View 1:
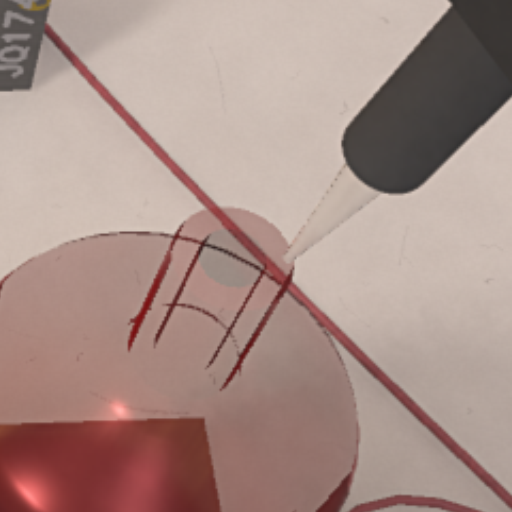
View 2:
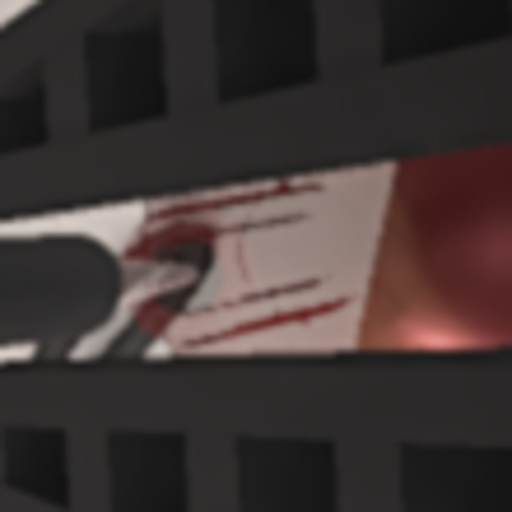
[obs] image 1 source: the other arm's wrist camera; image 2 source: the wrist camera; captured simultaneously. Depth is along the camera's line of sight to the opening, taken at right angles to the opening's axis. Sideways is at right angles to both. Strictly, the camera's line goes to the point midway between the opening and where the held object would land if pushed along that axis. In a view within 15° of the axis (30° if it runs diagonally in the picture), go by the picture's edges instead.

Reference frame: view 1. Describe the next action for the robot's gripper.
Swing the grasped dispenser's rear end 8° left, pivoting on its tip. Move the grasped dispenser 5 mm left and 3 mm away from the camera. Then slide it straight in.
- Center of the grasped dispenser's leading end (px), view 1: (287, 258)
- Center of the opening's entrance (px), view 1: (232, 258)
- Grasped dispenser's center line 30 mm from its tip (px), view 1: (438, 97)
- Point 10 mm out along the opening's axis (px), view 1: (260, 205)
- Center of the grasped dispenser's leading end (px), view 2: (192, 274)
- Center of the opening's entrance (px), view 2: (184, 276)
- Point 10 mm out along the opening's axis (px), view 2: (121, 289)
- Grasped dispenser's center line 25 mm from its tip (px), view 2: (45, 288)
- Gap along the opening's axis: 9 mm
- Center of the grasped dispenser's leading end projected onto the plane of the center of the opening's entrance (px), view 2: (246, 263)
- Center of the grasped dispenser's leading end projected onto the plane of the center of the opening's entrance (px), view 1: (262, 301)
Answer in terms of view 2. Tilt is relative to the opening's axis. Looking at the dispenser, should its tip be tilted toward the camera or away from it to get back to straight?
toward
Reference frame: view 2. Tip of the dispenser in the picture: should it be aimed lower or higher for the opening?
higher
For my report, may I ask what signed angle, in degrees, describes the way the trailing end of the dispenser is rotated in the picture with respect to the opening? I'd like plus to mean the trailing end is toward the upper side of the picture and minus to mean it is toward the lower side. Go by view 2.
+3°
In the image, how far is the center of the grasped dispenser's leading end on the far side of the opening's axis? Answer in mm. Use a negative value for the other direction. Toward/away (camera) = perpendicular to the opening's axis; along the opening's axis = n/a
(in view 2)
-6
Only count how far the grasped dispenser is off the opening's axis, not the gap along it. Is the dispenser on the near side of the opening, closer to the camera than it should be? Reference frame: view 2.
Yes
